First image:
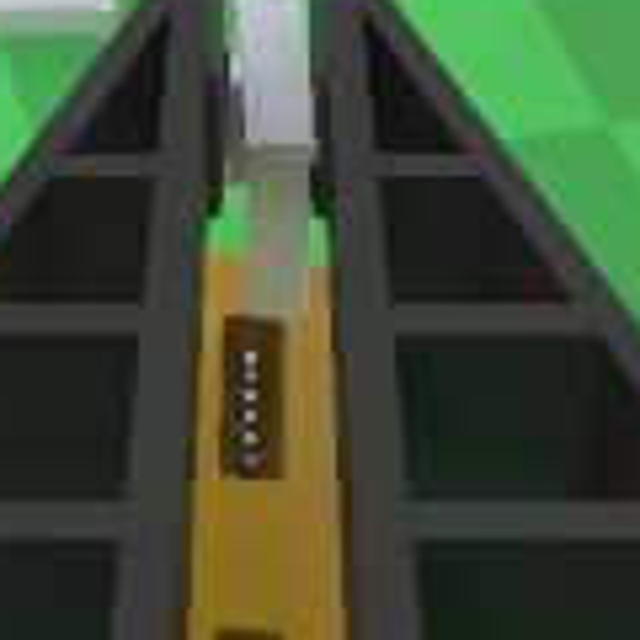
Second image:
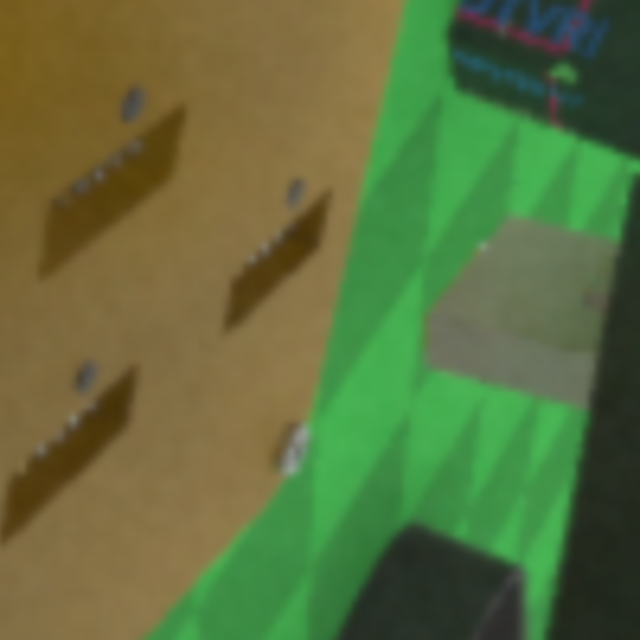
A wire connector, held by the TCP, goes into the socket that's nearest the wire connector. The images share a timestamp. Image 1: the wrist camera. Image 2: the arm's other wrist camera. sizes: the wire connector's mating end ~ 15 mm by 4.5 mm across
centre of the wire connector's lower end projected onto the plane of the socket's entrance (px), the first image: [252, 336]
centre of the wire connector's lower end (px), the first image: [273, 243]
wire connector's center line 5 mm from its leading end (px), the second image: [534, 305]
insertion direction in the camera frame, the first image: [-0.15, 0.80, 0.59]
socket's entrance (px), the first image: [253, 395]

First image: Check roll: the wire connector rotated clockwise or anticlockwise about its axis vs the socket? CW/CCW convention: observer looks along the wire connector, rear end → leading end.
anticlockwise

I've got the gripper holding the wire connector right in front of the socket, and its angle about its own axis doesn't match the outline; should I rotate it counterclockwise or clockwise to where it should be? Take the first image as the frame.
Rotate it 4° clockwise.

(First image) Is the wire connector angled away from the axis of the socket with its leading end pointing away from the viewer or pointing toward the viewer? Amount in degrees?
away, 2 deg
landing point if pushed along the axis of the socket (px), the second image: [314, 226]
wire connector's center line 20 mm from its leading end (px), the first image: [273, 63]
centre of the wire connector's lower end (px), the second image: [465, 288]
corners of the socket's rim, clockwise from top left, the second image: [233, 274], [334, 184], [319, 248], [220, 342]
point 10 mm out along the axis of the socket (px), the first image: [271, 315]
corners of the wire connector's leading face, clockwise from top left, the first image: [240, 174], [294, 171], [309, 318], [250, 321]
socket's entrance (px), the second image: [278, 260]
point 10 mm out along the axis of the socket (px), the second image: [411, 315]

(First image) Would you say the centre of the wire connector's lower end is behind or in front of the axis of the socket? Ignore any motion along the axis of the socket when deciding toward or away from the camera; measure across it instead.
behind

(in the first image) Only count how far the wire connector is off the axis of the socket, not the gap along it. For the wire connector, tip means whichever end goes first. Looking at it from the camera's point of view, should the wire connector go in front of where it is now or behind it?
front

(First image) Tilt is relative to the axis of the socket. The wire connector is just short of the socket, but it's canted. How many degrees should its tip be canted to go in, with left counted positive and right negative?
+8°
